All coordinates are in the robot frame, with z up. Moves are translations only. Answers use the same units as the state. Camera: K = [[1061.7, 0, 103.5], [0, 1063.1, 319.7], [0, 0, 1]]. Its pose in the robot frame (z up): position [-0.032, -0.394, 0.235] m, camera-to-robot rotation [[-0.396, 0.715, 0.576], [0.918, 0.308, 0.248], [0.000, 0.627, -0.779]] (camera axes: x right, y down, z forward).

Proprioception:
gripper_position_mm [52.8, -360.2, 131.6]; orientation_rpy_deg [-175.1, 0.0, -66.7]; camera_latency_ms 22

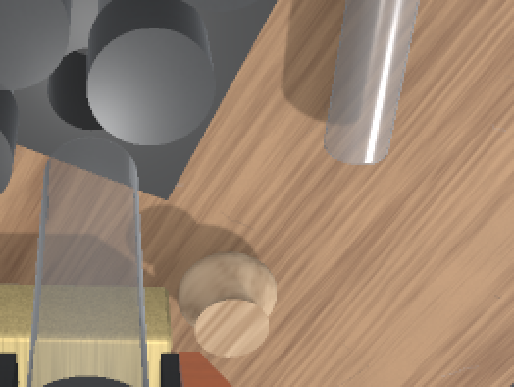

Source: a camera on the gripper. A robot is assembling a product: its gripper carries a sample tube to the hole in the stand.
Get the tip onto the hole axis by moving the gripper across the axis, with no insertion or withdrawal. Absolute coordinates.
[52.5, -360.3, 131.6]
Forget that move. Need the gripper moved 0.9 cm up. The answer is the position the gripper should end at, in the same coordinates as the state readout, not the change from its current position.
[52.8, -360.2, 140.6]
